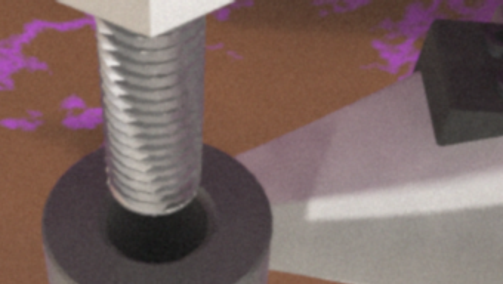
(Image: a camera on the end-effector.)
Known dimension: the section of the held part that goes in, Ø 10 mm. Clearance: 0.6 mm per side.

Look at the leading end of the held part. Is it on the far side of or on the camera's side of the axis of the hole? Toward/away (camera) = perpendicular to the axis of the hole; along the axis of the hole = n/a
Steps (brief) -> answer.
Tip at (154, 179), hole at (157, 217)
Gap along the axis ≈ 4.1 mm
Pushed straight in, it lands at (155, 206)
Its miss has a component of 11.3 px away from the camera
Scale that way ≈ 7.08 px/mm
Offset = 11.3 / 7.08 = 1.6 mm
Final answer: far side
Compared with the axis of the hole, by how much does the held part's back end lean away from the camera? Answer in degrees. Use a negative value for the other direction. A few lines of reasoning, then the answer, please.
Tip at (154, 179)
20 mm back along its center line: (150, 37)
If it were straight, that would be at (150, 28)
The difference has a component of 8.9 px towards the camera
At about 7.51 px/mm, that's 8.9 / 7.51 = 1.2 mm
Its back end leans asin(1.2 / 20) = 3° that way, so its tip points away from the camera
Final answer: -3
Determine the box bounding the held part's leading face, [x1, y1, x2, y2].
[109, 144, 199, 216]
